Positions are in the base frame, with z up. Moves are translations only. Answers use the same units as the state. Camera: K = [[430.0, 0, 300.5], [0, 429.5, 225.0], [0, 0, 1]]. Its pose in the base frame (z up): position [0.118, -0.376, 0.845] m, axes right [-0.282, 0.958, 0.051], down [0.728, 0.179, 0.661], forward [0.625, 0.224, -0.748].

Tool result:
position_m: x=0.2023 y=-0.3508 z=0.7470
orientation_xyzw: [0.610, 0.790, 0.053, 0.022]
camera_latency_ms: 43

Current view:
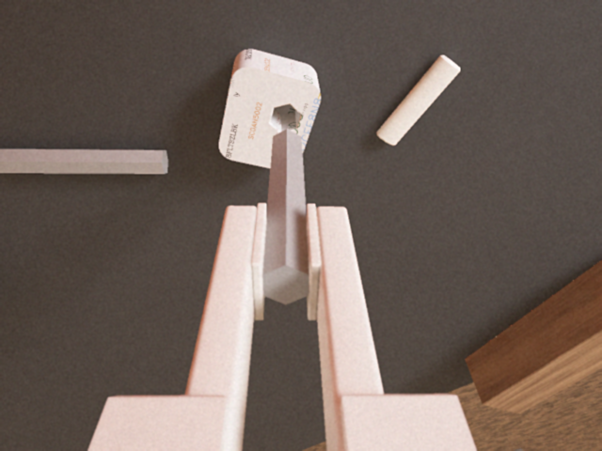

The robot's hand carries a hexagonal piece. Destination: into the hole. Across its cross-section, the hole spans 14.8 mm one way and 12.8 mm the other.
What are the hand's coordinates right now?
x=0.2023 y=-0.3508 z=0.7470
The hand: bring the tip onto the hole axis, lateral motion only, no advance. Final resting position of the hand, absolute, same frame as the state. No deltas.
x=0.2026 y=-0.3509 z=0.7470
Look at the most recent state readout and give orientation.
[0.610, 0.790, 0.053, 0.022]
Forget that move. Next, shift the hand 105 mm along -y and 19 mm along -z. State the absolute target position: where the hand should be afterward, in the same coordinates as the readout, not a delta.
x=0.2023 y=-0.4558 z=0.7280
